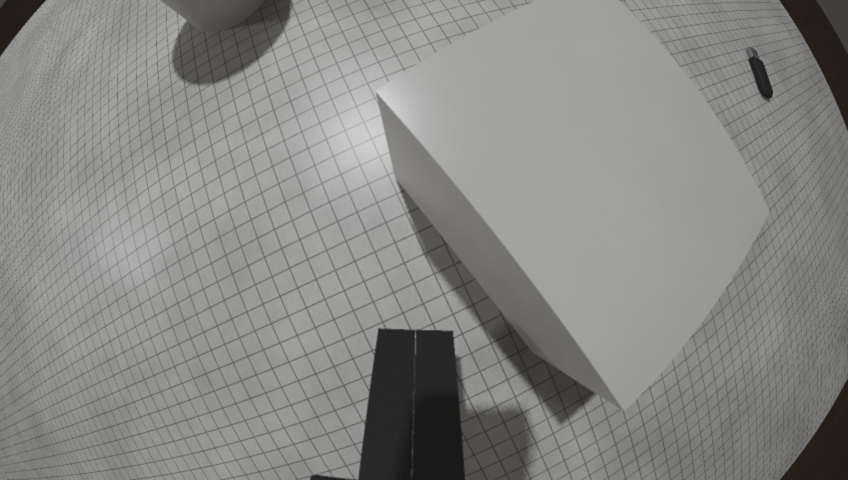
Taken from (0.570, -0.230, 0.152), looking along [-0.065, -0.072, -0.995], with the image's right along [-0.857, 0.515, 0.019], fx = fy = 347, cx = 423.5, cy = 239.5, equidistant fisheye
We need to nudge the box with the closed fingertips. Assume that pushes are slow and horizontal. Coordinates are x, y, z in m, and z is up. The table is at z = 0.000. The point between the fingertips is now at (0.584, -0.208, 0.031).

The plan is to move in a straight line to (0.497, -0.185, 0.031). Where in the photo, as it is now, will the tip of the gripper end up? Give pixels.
(632, 271)

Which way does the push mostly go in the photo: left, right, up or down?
right

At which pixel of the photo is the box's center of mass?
(572, 187)

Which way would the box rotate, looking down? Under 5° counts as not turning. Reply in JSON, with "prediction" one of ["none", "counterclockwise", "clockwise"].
{"prediction": "counterclockwise"}

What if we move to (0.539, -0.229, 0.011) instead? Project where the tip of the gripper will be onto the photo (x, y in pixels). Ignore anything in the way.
(482, 237)

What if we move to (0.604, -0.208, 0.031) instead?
(367, 375)

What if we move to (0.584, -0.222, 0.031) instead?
(393, 313)

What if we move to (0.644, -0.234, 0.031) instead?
(246, 361)
